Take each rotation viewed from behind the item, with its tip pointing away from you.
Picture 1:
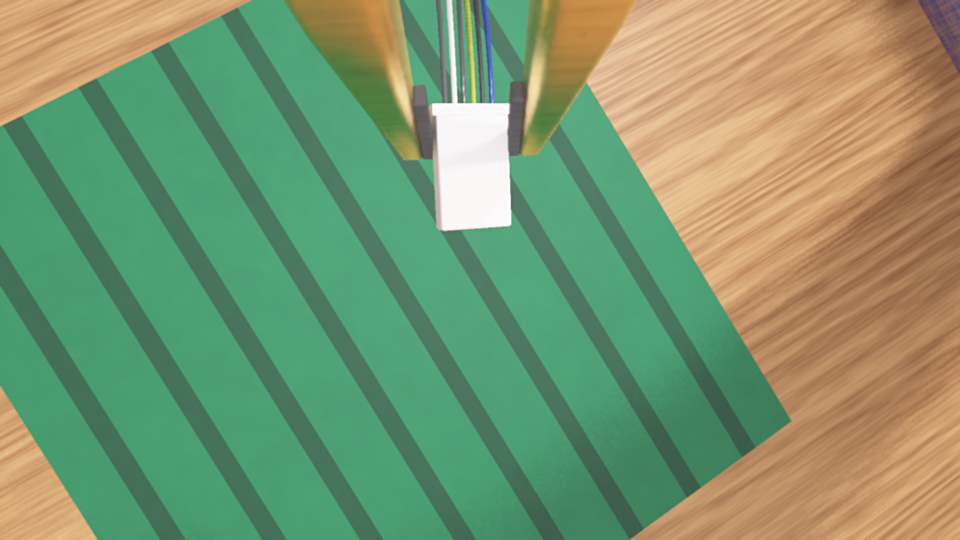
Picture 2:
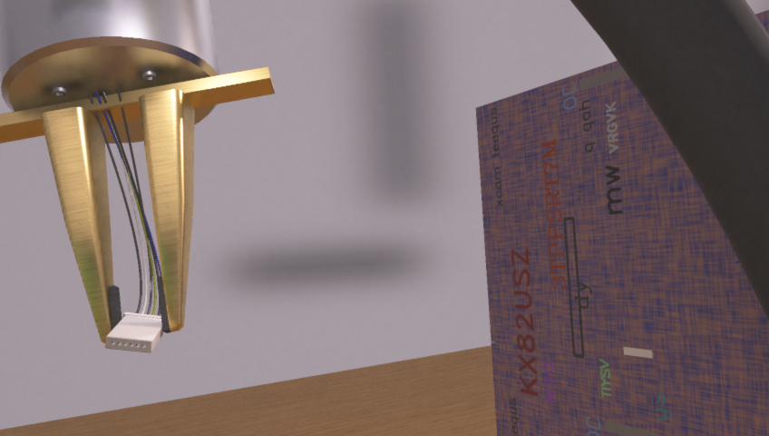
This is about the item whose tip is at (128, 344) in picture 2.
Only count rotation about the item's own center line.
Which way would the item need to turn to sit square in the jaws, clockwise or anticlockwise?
Clockwise
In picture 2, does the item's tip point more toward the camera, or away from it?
Toward
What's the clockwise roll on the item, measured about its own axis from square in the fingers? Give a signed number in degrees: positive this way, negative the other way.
-19
